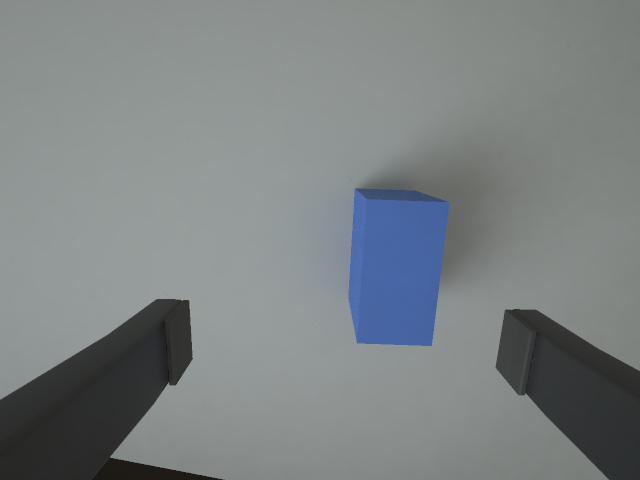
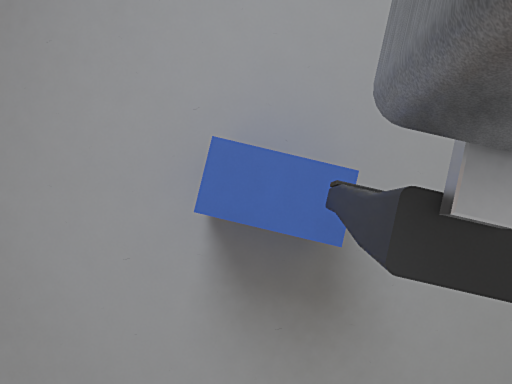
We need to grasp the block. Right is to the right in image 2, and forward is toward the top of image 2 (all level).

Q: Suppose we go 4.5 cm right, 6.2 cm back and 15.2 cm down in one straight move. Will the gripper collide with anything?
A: No
